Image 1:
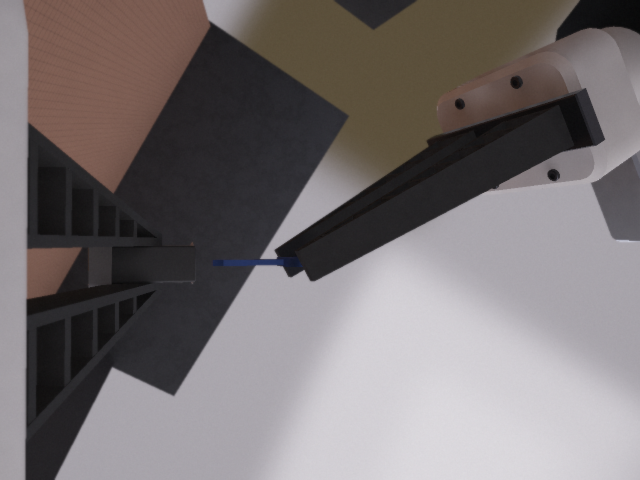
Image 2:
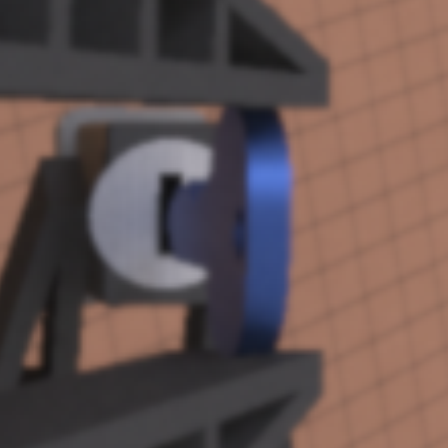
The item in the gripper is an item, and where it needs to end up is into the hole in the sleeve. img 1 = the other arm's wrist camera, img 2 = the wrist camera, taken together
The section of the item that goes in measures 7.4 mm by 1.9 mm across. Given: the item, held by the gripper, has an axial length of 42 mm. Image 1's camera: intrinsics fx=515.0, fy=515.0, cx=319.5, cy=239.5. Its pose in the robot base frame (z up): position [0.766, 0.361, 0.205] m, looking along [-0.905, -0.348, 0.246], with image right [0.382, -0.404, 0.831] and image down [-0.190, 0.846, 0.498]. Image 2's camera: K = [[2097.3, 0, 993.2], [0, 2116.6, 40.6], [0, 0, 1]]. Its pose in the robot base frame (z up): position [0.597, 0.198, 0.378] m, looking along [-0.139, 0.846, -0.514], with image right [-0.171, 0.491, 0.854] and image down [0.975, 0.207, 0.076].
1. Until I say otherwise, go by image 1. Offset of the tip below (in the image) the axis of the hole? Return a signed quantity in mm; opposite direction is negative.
0
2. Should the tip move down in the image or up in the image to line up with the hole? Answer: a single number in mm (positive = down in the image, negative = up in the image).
0
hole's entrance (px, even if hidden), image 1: (191, 262)
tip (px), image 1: (212, 262)
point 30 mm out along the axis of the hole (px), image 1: (280, 261)
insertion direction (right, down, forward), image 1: [-0.92, -0.01, -0.39]
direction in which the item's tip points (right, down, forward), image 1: [-0.92, 0.00, -0.39]
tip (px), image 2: (181, 215)
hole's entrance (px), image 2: (169, 213)
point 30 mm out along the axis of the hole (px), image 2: (226, 226)
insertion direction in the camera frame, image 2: [-0.49, 0.04, 0.87]
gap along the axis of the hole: 7 mm
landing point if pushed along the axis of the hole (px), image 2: (170, 213)
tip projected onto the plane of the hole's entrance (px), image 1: (191, 263)
